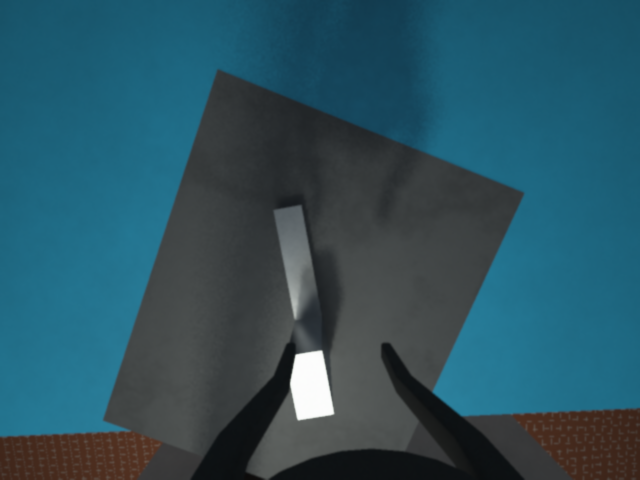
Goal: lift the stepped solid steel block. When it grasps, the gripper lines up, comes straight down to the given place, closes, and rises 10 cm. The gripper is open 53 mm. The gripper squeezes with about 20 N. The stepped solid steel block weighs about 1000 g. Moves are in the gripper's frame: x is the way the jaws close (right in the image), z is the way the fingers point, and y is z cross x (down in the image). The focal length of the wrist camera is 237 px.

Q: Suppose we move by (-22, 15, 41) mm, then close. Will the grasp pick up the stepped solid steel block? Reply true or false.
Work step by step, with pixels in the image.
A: Open fingertips: (273, 340) and (339, 340)
Their height above the table: 52 mm
Way in: clear.
The fingers overlap it by 22 mm from their tips.
Width at the pads: 26 mm
Once gripped, the pads press on it about 5° from head-on.
Weight: about 1000 g
Center of mass: (307, 327), 1 mm horizontally from the middle of where it's gripped
The pads can hold that.
Answer: true
